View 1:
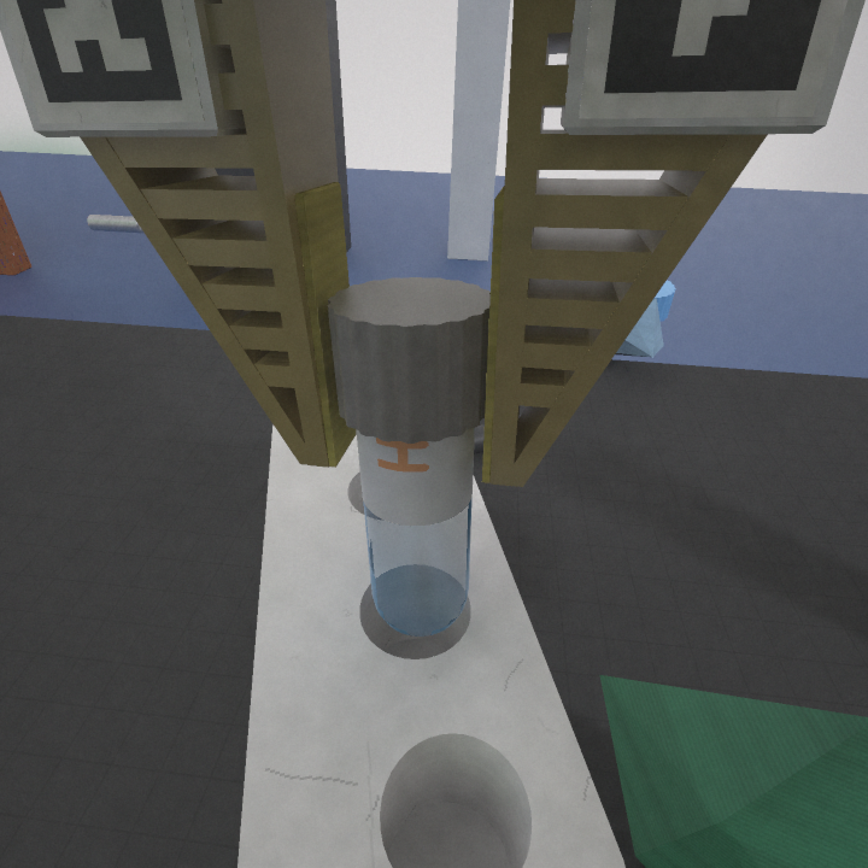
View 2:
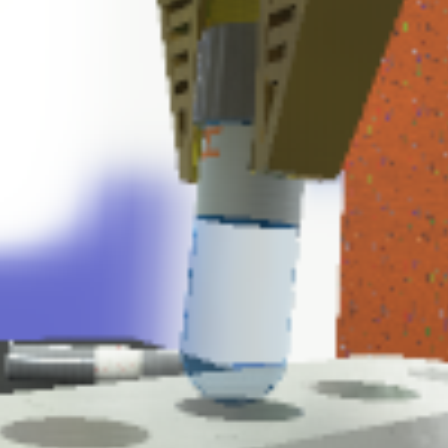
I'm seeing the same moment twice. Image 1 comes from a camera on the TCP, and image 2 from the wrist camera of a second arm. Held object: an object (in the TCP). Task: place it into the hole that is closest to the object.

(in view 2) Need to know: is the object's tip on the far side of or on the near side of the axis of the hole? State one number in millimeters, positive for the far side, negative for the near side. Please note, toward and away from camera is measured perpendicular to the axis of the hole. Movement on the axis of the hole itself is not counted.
-2.2
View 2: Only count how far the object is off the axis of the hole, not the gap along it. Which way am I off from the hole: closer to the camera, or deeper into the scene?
Closer to the camera.
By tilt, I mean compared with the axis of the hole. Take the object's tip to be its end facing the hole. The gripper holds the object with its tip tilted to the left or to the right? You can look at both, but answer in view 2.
The tip is tilted to the left.
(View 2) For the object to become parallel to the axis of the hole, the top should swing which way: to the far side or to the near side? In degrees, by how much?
near side, 5°
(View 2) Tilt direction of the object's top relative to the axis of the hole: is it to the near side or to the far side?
far side
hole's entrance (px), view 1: [415, 607]
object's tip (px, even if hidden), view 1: [421, 617]
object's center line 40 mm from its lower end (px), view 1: [413, 368]
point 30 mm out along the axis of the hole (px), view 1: [417, 452]
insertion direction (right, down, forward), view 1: [-0.03, 0.81, 0.59]
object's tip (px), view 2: [229, 403]
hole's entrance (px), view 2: [239, 408]
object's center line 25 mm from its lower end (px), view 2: [248, 210]
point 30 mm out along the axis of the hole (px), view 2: [249, 178]
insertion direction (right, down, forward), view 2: [-0.05, 1.00, -0.03]
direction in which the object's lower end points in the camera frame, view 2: [-0.11, 0.99, -0.11]
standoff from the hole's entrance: 0.9 mm
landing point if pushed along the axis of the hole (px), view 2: [228, 410]
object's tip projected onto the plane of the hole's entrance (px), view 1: [421, 621]
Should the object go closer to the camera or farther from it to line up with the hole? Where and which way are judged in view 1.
Farther
